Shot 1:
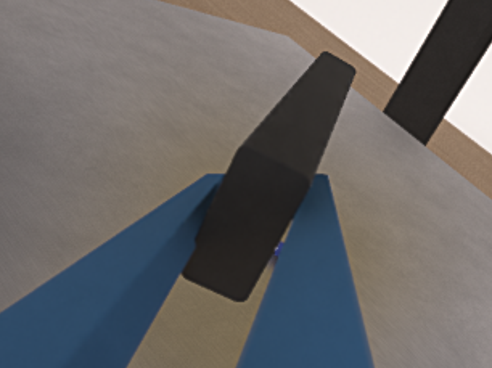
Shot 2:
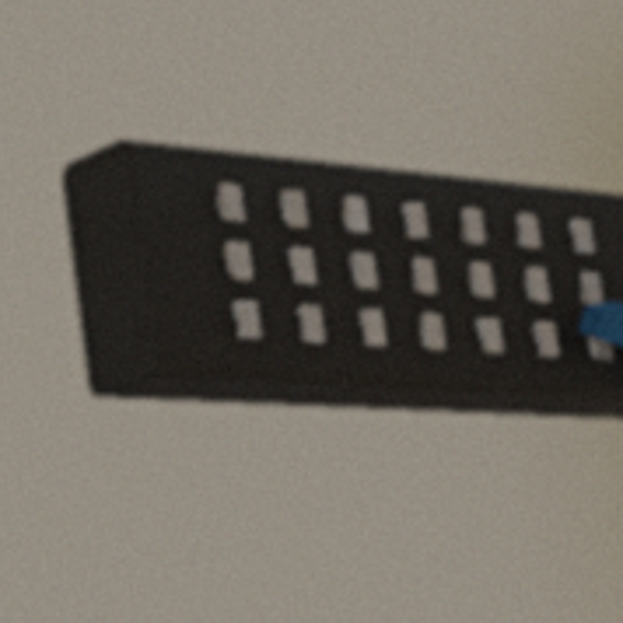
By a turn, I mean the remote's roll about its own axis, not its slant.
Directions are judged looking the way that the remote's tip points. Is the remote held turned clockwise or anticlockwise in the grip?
clockwise
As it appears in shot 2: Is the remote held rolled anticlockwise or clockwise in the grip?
anticlockwise
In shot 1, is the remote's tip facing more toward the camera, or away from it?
away
